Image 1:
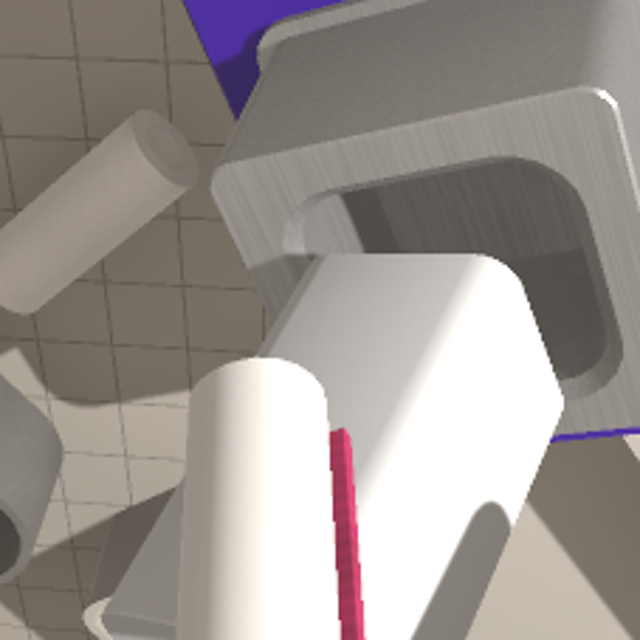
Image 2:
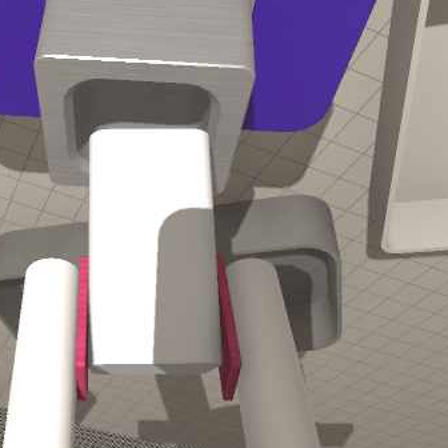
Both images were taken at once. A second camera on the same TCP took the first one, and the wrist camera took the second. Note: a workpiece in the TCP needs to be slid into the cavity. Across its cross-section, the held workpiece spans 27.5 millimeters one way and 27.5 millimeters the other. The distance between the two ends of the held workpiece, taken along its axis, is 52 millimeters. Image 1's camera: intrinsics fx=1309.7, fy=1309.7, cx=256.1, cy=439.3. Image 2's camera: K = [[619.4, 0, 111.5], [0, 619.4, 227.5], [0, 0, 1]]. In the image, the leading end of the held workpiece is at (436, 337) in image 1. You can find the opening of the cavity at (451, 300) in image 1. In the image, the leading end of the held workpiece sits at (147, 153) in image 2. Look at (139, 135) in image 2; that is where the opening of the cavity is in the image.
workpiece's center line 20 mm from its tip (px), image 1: (371, 465)
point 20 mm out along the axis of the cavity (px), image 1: (423, 413)
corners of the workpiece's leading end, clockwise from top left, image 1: (297, 252), (511, 251), (573, 421), (375, 406)
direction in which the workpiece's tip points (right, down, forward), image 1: [0.43, -0.75, 0.50]
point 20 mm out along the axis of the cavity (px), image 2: (135, 202)
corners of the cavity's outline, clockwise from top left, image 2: (70, 83), (216, 91), (198, 178), (76, 170)
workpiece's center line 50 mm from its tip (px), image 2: (152, 362)
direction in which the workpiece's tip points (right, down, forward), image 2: [-0.01, -0.95, 0.30]
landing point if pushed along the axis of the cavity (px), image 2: (147, 140)
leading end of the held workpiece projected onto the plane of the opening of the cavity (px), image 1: (441, 315)

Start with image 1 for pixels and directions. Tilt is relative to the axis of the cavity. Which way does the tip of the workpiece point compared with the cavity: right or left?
Right

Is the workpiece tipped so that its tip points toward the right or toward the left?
Its tip points toward the right.

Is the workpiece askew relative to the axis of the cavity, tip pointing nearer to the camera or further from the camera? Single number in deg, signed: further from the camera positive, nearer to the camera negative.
-11

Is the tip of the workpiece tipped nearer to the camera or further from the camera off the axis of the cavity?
nearer

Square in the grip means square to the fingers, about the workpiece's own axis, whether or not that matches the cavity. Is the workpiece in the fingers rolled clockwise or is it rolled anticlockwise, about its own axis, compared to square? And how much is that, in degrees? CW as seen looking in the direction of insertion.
0 deg

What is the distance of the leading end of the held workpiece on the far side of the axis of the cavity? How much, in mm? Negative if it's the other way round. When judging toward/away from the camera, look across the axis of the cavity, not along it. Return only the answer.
2.7

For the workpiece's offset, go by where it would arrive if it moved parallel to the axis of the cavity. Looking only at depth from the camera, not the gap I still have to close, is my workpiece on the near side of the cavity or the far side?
It's on the far side.

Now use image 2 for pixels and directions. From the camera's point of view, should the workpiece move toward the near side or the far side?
Toward the near side.

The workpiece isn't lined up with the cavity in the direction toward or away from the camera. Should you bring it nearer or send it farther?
Nearer
